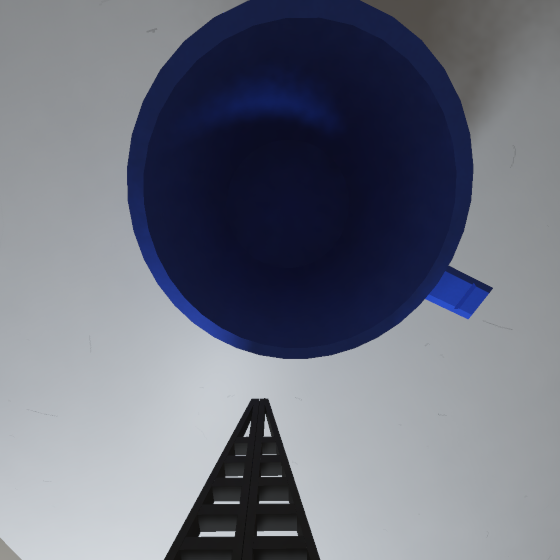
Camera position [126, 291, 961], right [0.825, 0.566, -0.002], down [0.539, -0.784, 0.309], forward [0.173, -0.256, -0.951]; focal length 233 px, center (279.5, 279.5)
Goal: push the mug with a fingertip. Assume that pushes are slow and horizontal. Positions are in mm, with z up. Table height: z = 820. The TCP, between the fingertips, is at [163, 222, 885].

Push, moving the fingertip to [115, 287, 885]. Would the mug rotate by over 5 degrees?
Yes

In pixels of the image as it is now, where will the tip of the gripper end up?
[245, 194]
